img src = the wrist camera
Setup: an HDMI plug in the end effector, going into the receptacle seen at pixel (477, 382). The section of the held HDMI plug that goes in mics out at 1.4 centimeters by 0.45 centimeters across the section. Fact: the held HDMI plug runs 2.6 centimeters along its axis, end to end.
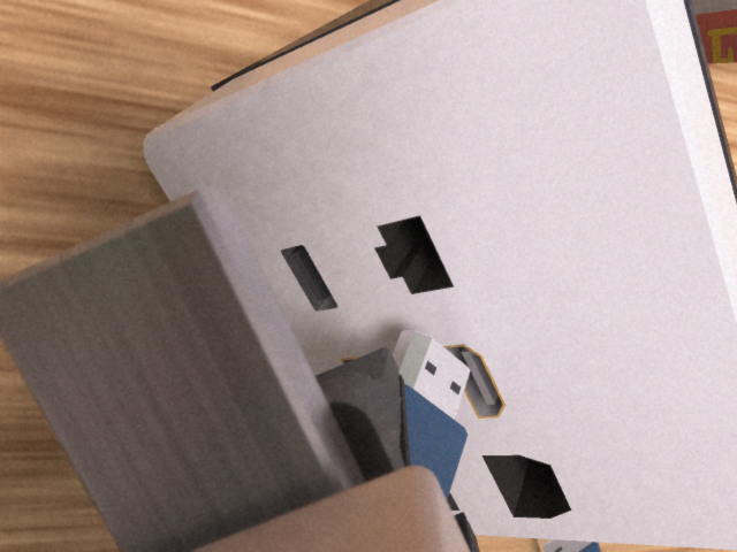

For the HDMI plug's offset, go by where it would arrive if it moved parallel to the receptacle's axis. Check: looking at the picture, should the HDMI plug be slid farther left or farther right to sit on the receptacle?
Farther right

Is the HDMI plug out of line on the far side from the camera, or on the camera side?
On the camera side, 5.6 mm.

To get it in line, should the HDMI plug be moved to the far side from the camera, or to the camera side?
To the far side from the camera, 5.6 mm.

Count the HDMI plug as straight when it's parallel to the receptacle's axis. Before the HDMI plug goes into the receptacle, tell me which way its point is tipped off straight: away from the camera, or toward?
Toward

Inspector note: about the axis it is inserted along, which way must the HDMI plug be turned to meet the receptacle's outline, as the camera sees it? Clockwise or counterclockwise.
clockwise

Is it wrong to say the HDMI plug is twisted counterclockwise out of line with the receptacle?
No

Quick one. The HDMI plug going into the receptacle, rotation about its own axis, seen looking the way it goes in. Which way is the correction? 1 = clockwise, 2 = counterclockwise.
1
